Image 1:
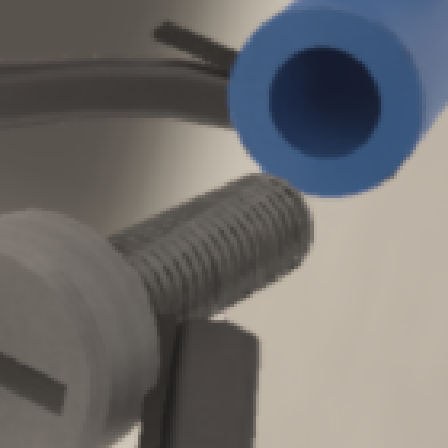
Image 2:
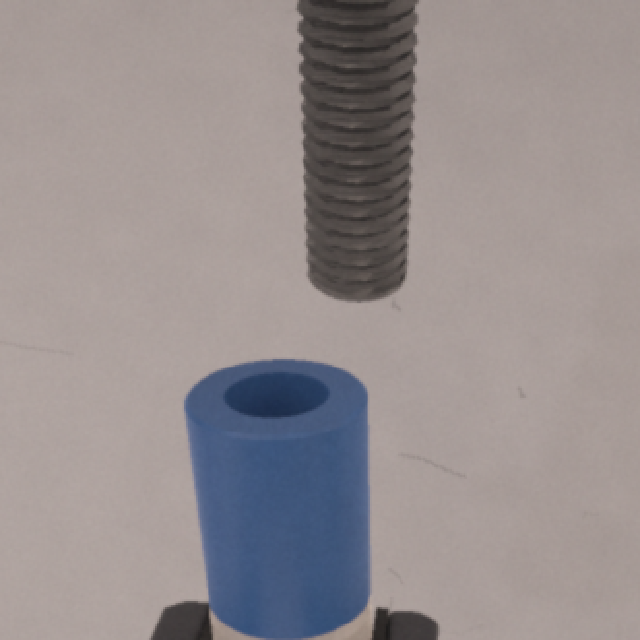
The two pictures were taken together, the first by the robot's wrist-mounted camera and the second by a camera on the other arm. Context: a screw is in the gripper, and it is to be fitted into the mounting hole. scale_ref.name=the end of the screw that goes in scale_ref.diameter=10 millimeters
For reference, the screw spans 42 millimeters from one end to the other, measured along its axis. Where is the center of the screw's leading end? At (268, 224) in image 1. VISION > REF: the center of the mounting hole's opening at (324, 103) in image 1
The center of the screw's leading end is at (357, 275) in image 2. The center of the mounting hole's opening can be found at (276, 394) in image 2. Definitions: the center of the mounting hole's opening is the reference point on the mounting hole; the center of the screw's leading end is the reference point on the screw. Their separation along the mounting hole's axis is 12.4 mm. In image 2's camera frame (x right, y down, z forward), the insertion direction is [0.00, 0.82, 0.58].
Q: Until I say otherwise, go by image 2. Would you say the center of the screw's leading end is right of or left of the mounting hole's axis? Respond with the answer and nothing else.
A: right

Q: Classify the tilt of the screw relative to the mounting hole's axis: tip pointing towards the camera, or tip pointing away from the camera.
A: away
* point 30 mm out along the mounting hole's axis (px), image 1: (236, 190)
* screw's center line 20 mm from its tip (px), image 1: (152, 282)
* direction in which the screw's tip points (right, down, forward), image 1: [0.51, -0.24, 0.82]
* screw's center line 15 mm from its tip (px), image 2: (357, 123)
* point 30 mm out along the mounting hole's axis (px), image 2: (254, 80)
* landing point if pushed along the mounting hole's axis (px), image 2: (360, 393)
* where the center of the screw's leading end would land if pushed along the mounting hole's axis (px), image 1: (301, 186)
